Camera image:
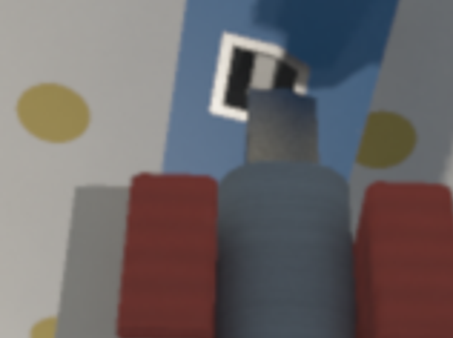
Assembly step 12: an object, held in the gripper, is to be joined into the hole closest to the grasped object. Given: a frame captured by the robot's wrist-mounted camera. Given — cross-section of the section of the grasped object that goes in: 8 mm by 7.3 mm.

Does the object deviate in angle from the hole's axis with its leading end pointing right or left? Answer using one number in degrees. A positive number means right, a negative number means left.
-14

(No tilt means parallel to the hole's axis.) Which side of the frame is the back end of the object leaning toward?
Right

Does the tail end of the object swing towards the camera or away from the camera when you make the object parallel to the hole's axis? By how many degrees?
towards, 13°

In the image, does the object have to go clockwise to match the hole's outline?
Yes.

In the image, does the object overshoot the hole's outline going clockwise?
No.

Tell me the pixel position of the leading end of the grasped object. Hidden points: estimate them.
x=280, y=112

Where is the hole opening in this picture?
x=260, y=84

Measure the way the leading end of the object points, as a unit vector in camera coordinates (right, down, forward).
[0.01, -0.78, 0.63]

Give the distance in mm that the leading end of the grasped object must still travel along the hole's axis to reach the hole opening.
5.1 mm

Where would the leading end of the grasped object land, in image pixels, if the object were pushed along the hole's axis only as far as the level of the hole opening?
x=288, y=87

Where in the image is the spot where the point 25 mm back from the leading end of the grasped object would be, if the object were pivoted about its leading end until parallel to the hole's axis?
x=231, y=263

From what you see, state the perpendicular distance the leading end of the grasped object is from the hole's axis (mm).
3.2 mm
